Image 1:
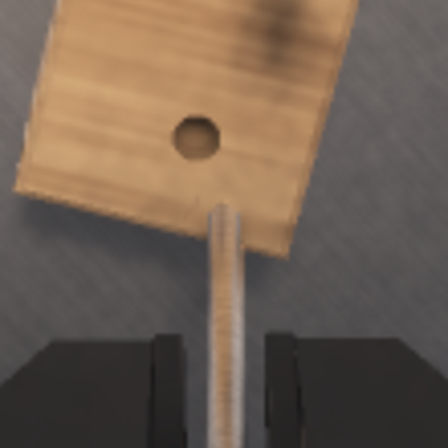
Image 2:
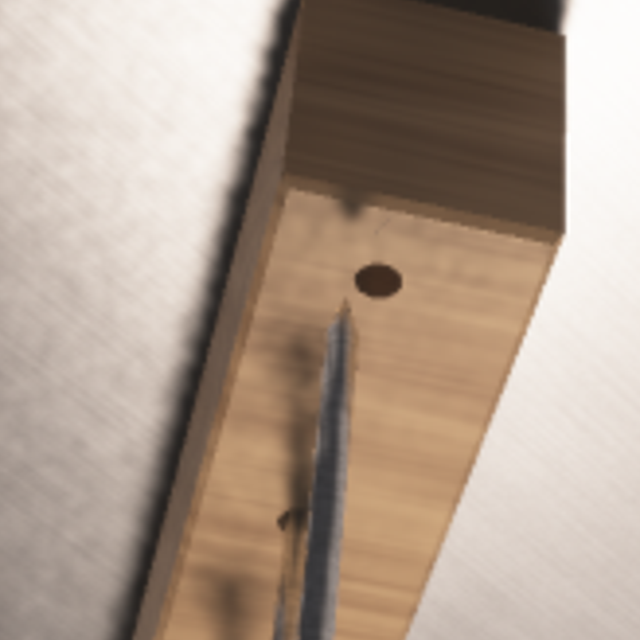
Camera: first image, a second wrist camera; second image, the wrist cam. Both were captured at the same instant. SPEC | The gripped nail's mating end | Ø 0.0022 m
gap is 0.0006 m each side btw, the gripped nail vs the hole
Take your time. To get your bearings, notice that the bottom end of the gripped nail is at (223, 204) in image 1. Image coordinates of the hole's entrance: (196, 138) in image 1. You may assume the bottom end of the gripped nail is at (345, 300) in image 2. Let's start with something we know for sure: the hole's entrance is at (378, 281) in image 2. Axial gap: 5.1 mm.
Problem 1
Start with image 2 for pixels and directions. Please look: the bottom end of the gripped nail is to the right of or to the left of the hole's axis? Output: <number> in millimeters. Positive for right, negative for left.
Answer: -2
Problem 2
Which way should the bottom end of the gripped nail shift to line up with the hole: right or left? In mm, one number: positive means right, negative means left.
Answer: 2
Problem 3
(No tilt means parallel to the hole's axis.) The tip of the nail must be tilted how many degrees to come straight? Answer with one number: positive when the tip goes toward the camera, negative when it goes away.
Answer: -2°
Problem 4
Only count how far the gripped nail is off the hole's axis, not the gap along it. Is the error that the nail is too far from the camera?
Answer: No
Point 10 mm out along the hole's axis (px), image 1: (196, 189)
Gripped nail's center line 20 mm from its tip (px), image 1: (225, 309)
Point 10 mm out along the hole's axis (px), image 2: (369, 384)
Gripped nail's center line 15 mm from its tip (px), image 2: (330, 472)
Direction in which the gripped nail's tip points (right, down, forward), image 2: [0.01, -0.75, 0.67]
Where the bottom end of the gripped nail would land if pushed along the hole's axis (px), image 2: (350, 249)
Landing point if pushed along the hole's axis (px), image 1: (223, 178)
